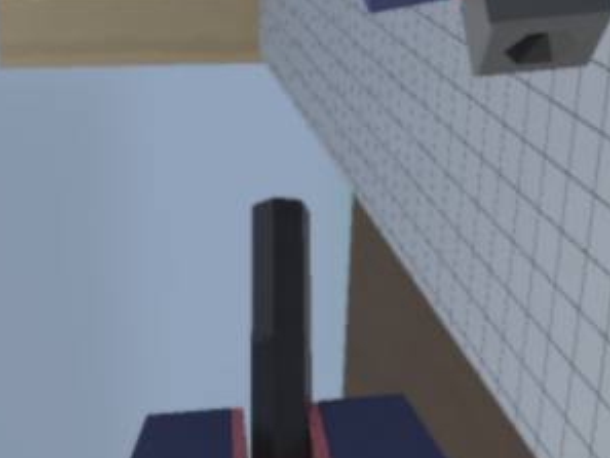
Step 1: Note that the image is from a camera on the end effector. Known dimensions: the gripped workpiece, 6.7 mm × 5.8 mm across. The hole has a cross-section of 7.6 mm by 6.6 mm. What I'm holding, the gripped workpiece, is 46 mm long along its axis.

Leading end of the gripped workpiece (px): (280, 205)
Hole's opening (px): (541, 48)
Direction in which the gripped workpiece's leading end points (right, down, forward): [0.02, -0.93, 0.37]
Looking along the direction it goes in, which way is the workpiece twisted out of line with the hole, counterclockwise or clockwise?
It's twisted 17° clockwise out of line.
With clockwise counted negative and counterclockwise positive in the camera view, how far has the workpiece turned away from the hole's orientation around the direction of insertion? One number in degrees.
-17°
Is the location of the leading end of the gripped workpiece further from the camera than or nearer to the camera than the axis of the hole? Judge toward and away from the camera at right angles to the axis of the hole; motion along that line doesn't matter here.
Further
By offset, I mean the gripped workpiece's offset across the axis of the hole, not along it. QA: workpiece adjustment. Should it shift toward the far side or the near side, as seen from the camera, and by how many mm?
Near side, 10.4 mm
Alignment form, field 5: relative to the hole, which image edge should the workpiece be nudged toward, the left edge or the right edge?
Right edge
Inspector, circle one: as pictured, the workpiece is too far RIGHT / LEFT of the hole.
Left
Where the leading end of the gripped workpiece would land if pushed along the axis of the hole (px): (273, 132)
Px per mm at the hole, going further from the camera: 4.6
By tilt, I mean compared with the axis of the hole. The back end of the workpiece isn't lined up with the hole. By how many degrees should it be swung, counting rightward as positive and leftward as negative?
+5°
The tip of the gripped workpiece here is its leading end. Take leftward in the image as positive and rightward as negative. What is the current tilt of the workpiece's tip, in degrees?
-5°
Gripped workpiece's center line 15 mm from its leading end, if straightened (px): (294, 337)
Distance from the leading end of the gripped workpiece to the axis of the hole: 31.1 mm
